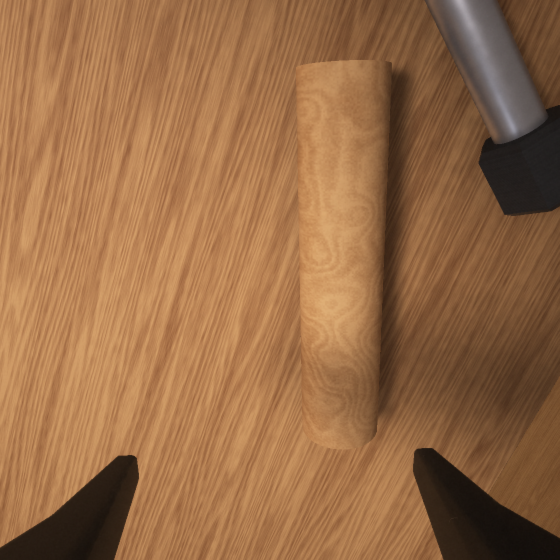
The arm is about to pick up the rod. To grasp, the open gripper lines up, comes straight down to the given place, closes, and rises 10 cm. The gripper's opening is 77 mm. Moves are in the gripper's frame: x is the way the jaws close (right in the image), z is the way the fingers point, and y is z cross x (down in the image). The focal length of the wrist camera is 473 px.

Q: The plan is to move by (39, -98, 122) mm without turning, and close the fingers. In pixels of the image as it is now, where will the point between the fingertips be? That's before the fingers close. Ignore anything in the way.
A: (353, 104)

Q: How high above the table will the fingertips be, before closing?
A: 13 mm

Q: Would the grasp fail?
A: No.
